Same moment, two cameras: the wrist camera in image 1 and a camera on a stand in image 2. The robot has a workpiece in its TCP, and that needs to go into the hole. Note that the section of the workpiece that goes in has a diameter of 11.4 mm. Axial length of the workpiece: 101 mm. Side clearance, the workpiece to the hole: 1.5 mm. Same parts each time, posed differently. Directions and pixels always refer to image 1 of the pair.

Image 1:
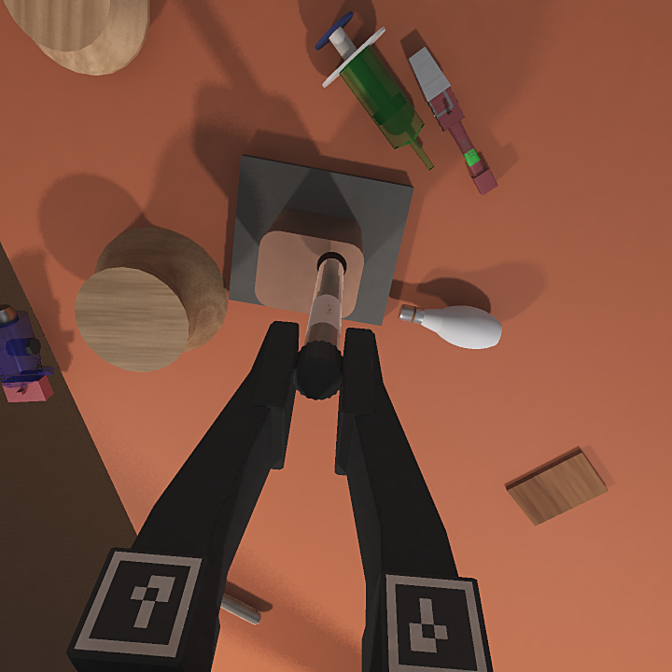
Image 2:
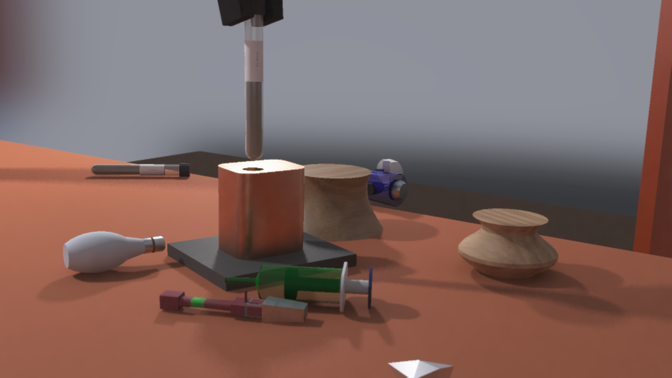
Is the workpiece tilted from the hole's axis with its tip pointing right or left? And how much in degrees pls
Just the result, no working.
0 degrees
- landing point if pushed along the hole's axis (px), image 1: [332, 263]

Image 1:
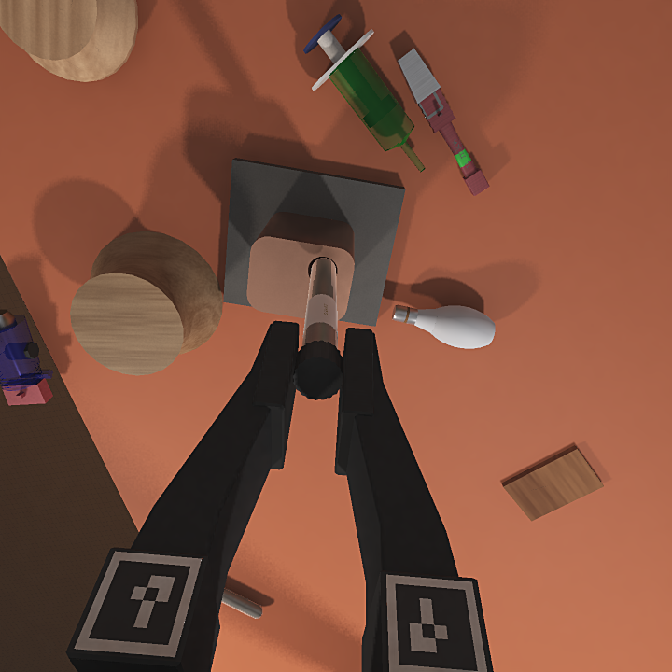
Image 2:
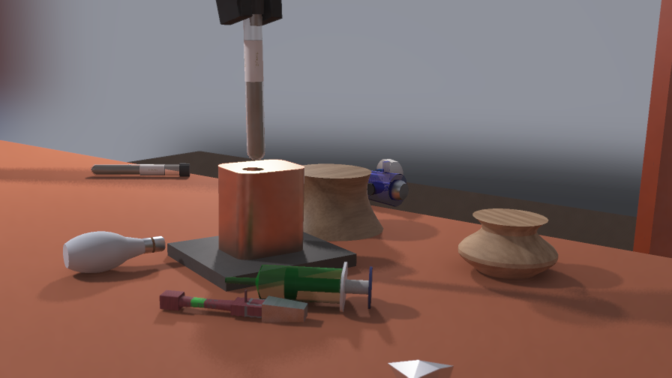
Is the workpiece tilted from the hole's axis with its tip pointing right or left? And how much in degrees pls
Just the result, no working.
left, 2 degrees
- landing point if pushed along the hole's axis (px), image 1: [324, 262]

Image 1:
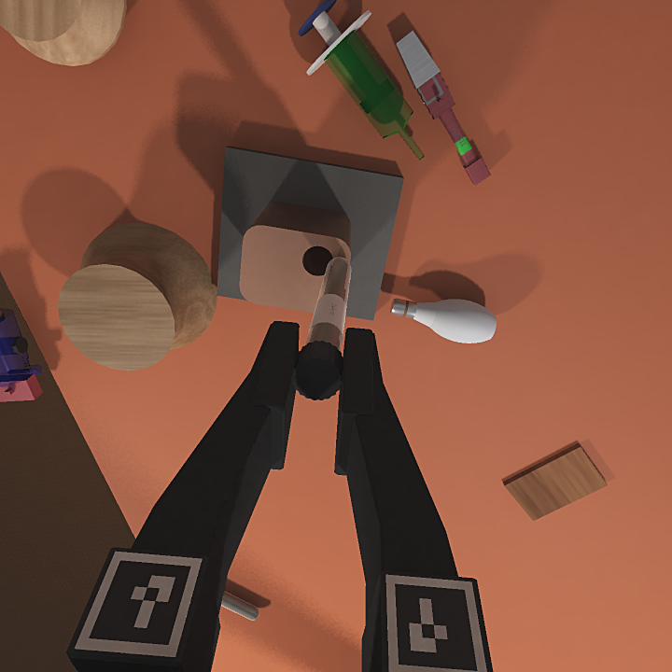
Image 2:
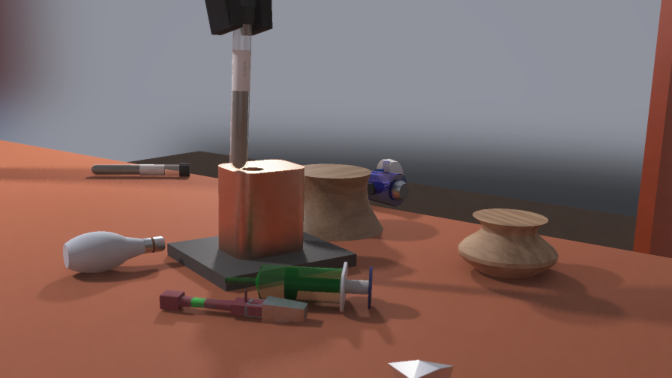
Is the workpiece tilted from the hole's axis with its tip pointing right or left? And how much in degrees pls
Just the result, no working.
right, 2 degrees
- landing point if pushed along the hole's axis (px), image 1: [339, 265]

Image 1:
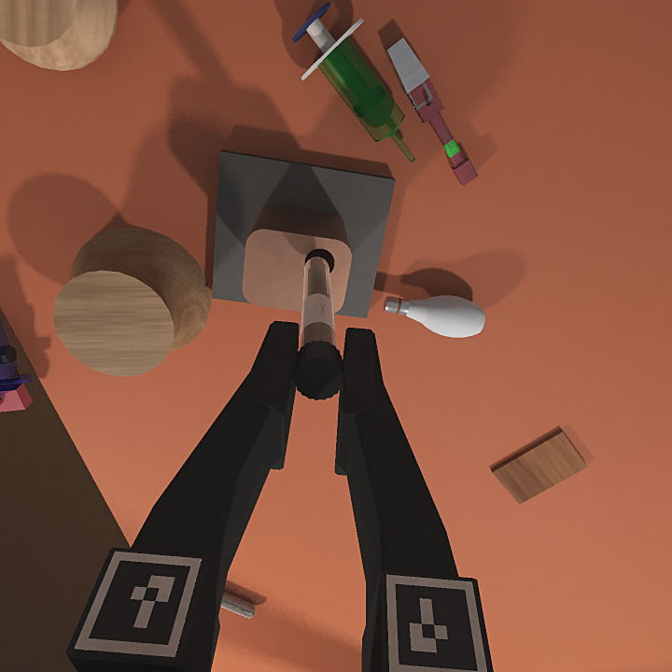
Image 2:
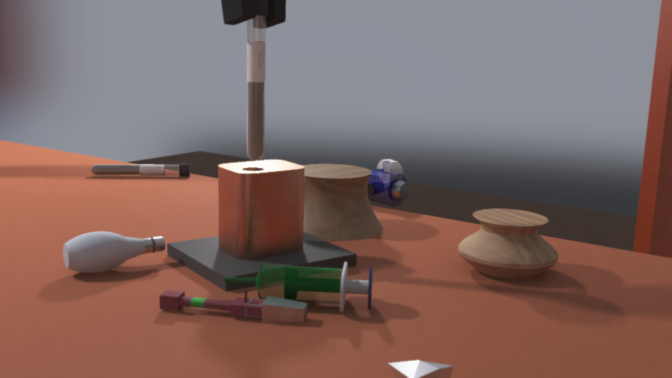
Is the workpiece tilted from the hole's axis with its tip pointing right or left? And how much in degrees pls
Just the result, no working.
0 degrees
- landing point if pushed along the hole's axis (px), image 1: [316, 261]
